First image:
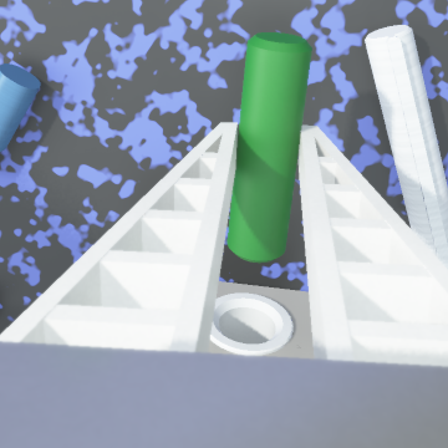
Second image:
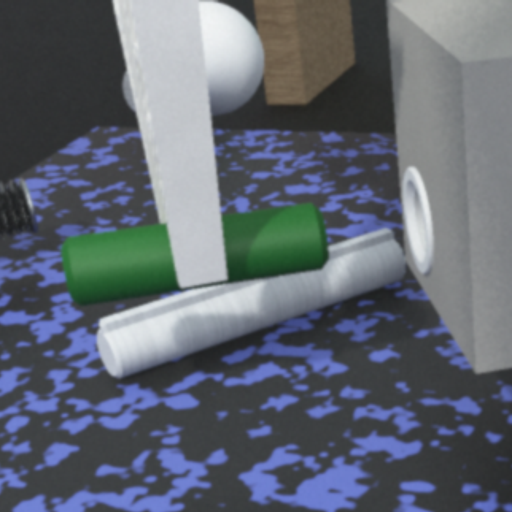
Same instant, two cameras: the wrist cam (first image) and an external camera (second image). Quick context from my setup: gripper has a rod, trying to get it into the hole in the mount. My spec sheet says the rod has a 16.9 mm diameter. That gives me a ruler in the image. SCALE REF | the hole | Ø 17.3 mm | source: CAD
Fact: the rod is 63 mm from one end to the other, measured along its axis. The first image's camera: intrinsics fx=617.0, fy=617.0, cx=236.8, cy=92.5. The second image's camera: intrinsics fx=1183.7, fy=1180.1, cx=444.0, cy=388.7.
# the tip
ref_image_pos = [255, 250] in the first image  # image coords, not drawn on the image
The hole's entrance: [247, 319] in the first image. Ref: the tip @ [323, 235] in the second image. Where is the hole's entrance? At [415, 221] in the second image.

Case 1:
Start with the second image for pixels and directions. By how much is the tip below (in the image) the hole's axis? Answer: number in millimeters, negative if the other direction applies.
+0.1
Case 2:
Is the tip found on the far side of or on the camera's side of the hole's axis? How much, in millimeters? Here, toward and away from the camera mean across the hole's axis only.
0.0 mm
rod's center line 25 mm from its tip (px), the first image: [265, 170]
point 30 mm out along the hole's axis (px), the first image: [258, 231]
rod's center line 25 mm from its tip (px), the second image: [223, 250]
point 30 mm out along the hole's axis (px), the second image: [298, 238]
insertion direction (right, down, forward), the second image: [0.96, -0.17, 0.20]
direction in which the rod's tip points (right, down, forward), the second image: [0.96, -0.17, 0.20]
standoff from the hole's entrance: 23.7 mm
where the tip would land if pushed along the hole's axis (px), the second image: [415, 221]
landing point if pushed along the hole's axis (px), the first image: [247, 319]
